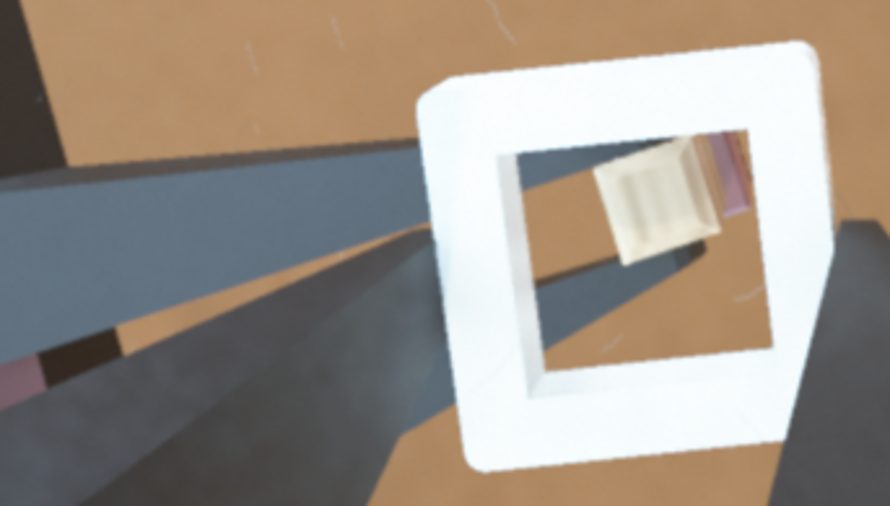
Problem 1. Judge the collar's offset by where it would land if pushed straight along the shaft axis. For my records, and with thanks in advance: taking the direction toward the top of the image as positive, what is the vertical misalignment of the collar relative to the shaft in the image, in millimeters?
-2.1 mm
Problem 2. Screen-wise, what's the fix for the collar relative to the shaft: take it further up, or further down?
Take it further up on the screen.
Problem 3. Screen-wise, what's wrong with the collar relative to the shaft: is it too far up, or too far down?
It's too far down on the screen.
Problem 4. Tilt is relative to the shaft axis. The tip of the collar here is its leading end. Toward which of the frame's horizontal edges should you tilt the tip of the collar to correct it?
Toward the bottom edge
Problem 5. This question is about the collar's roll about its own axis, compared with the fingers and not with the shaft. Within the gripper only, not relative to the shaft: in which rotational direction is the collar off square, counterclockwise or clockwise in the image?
Counterclockwise
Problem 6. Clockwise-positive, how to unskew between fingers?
+5°
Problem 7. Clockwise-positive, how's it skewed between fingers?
-5°
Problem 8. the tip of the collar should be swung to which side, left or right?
left
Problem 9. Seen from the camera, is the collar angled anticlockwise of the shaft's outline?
No
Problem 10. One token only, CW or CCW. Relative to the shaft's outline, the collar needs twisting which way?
CCW
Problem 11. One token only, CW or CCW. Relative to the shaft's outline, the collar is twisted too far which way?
CW
